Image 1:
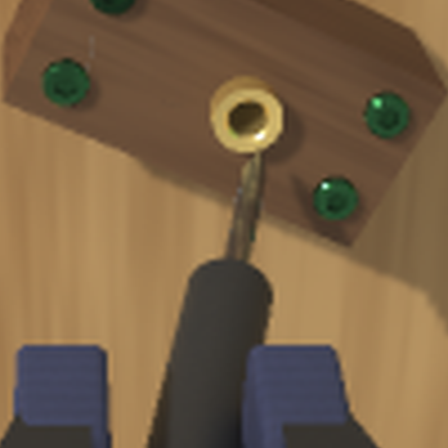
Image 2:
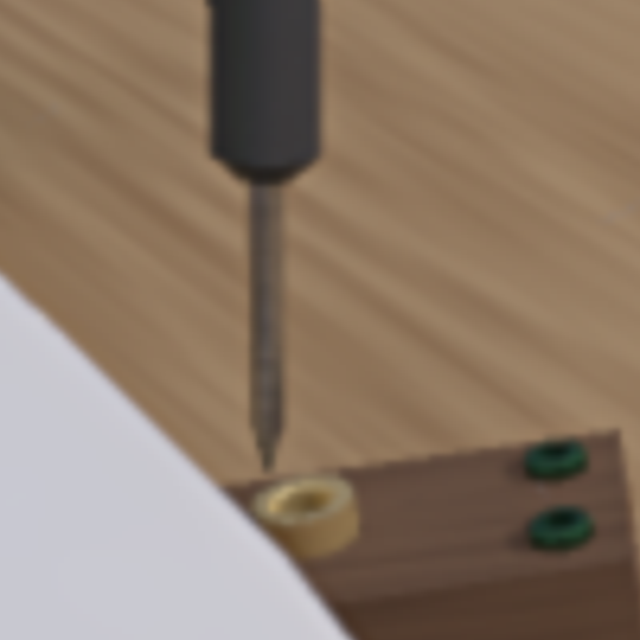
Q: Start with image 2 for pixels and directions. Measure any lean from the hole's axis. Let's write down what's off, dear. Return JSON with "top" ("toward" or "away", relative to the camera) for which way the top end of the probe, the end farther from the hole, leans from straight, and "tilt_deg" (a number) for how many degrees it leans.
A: {"top": "away", "tilt_deg": 10}
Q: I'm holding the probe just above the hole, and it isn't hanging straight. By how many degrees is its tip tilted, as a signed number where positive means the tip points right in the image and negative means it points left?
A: -11°
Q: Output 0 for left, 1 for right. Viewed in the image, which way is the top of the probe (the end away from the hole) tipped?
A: 1
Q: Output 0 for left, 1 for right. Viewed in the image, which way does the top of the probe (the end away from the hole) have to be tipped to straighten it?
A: 0
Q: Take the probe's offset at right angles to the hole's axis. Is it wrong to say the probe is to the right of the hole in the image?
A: Yes
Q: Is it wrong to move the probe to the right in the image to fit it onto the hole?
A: No
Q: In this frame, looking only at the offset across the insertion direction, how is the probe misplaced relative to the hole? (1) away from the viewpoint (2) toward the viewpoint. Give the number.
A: 1
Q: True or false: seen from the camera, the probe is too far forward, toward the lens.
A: False
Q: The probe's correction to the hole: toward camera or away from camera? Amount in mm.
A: Toward camera, 3 mm.
